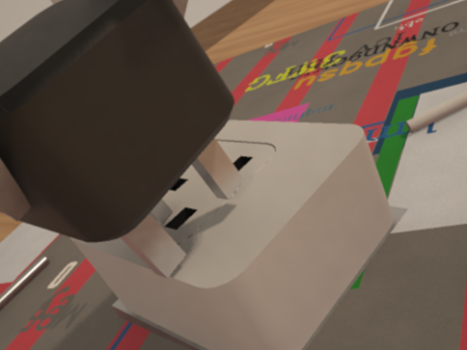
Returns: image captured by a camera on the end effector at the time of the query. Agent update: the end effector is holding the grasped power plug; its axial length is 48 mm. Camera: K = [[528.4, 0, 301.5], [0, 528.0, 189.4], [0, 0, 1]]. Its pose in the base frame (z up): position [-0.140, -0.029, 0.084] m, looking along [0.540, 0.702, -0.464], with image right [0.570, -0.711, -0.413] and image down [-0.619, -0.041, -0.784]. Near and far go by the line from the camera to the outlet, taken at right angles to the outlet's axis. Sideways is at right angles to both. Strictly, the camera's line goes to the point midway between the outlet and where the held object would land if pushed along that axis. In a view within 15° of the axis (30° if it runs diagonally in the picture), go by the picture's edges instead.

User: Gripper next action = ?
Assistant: Swing the grasped power plug's back end 7 deg right and 3 deg to the far side, pivoting on its tip. Move the grasped power plug 6.6 mm right and 19.0 mm to the far side. Then push it straight in.

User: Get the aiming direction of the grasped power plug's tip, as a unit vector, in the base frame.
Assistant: [0.13, 0.08, -0.99]

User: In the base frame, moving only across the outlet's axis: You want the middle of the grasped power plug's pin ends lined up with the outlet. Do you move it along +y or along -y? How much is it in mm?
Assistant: 14.2 mm +y

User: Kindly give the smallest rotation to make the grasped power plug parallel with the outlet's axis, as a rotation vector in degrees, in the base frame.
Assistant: [0, 8, 1]

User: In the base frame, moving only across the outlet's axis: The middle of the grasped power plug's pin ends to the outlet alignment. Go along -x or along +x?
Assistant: +x
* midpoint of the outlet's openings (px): (188, 186)
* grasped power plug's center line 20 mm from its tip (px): (123, 158)
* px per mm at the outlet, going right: 3.8
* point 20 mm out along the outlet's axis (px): (151, 123)
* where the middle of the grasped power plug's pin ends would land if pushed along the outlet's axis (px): (183, 230)
